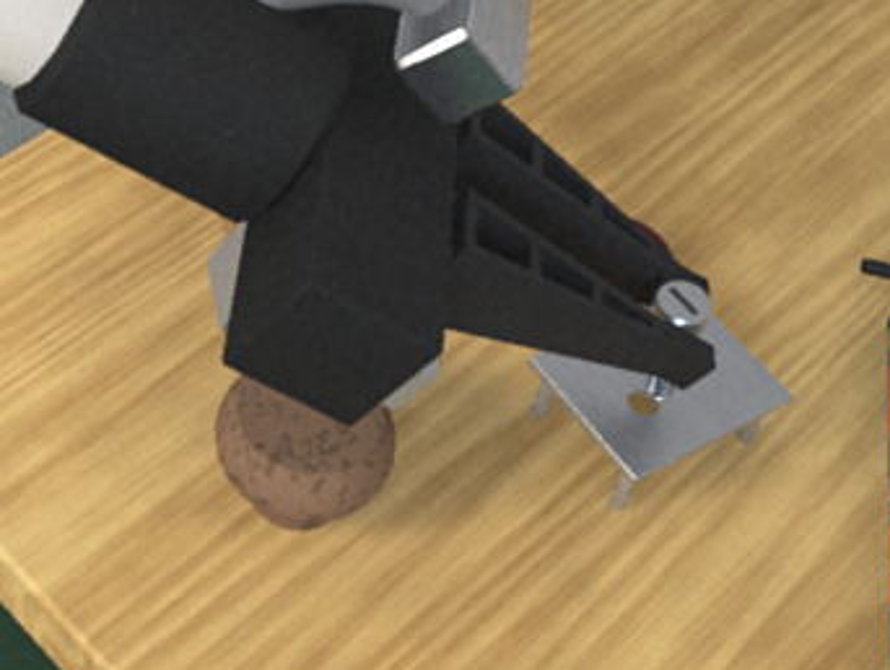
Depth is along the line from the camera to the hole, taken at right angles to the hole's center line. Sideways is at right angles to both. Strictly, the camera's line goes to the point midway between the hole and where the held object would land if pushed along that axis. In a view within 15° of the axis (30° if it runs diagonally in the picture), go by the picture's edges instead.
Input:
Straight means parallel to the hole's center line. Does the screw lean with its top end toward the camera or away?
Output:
toward

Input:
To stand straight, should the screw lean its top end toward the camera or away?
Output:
away

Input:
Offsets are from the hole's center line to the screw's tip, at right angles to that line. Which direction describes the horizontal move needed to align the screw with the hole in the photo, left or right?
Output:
Left

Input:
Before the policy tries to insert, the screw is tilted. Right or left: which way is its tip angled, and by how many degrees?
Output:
Right, 5 degrees

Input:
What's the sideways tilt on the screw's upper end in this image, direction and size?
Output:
Left, 5°

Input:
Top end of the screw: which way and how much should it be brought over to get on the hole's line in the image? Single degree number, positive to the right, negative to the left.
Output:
5°
